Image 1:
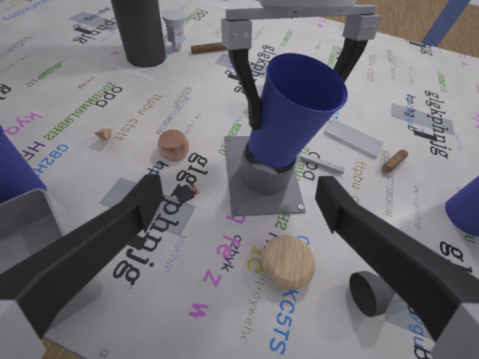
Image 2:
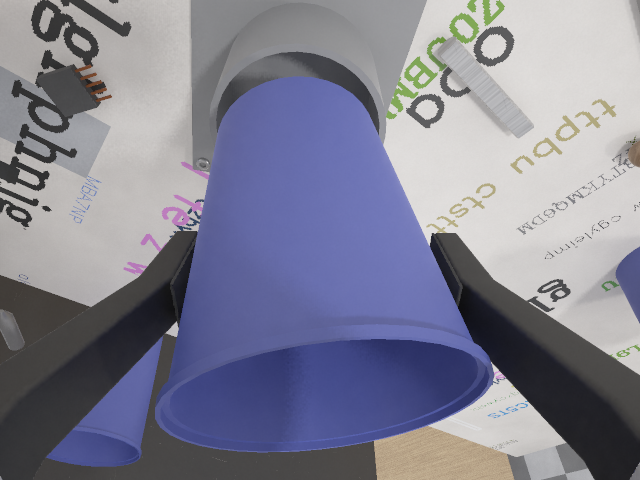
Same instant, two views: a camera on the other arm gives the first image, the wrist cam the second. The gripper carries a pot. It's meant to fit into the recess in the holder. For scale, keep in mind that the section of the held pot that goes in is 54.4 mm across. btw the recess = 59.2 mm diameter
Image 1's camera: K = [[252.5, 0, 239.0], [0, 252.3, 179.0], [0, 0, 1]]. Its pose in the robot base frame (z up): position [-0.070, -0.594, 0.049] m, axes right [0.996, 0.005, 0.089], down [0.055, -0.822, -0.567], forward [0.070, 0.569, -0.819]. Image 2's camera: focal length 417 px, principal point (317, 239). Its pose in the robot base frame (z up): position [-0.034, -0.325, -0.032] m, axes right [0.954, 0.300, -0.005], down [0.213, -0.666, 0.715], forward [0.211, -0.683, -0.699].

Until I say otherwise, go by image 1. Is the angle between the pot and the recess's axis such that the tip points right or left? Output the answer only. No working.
left
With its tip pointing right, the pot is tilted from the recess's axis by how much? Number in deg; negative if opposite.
-8
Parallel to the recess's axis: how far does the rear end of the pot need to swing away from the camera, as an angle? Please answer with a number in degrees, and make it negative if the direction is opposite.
1
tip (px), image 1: (272, 146)
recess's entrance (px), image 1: (270, 153)
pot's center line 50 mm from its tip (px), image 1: (289, 113)
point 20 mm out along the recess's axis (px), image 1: (274, 140)
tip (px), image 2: (296, 149)
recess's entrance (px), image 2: (298, 134)
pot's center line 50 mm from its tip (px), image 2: (310, 266)
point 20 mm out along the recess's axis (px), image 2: (295, 166)
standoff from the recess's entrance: 10.4 mm
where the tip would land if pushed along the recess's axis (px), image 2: (298, 133)
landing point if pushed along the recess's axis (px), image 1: (270, 152)
